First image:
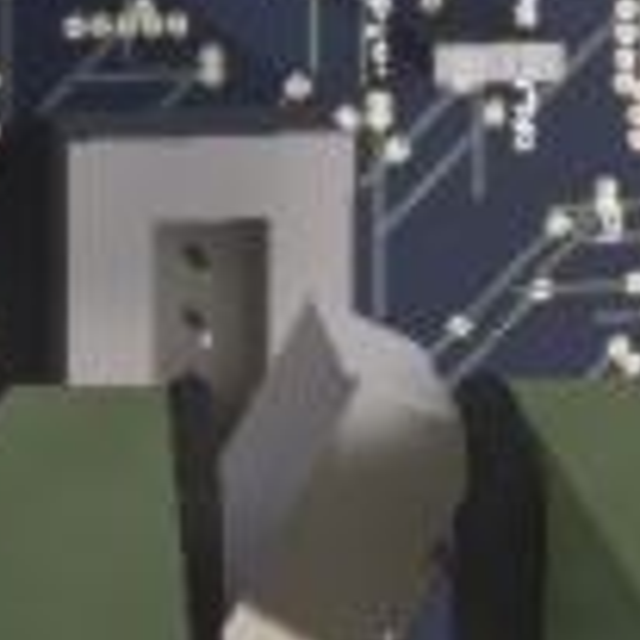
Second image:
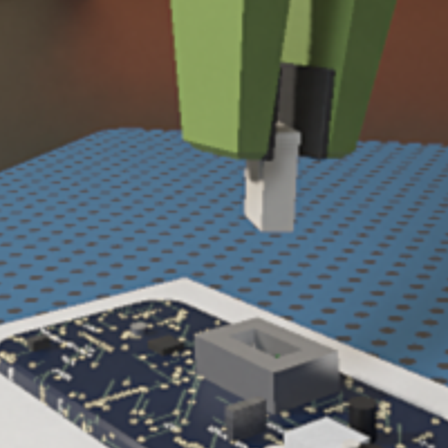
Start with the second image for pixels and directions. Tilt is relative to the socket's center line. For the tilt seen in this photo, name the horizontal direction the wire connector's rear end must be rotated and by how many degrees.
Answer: Left, 3.6°
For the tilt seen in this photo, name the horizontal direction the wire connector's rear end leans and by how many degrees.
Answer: Right, 3.6°
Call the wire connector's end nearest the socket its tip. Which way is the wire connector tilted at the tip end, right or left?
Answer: Left
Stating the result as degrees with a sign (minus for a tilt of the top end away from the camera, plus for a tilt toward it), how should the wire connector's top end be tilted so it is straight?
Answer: +3.2°
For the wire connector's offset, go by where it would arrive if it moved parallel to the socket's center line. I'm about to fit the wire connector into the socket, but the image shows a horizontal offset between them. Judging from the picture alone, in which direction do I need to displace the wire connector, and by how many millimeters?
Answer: Left, 1.1 mm.
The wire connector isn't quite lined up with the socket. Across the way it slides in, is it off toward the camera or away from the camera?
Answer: toward
